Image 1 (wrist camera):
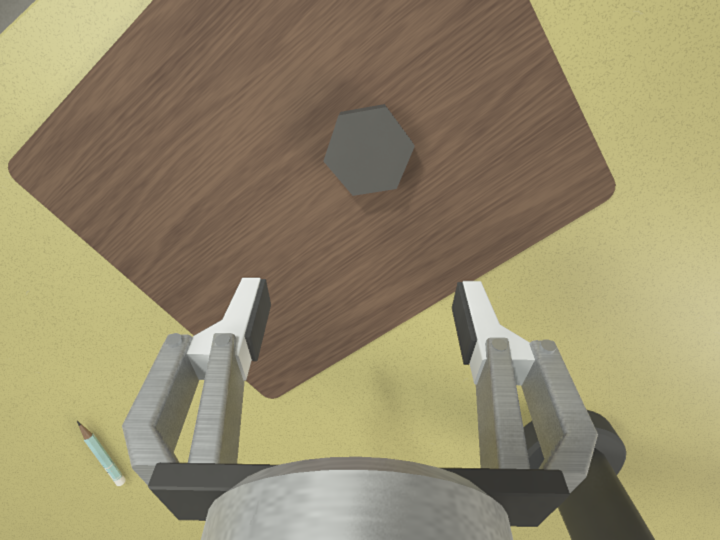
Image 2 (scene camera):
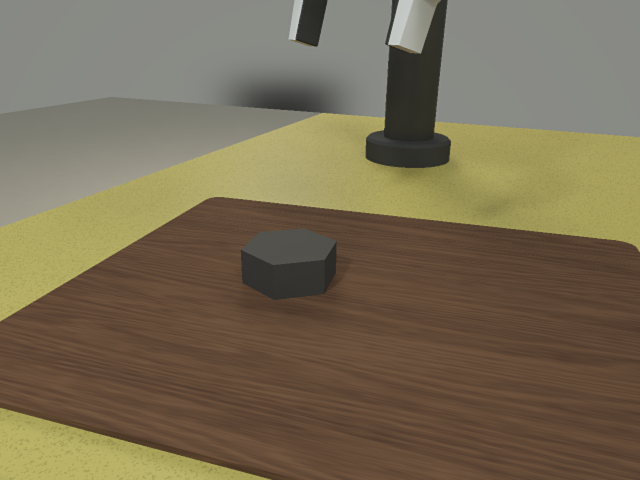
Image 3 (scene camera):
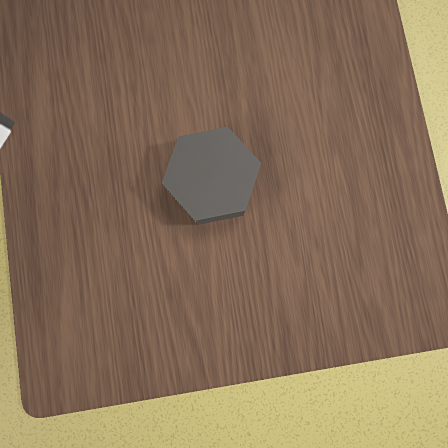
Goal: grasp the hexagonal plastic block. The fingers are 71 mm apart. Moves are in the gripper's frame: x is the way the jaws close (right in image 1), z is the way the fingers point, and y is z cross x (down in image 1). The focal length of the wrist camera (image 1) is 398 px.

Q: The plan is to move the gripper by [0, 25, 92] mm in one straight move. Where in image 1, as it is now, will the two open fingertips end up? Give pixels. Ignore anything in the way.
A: [303, 210] and [422, 212]

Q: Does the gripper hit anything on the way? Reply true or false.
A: false
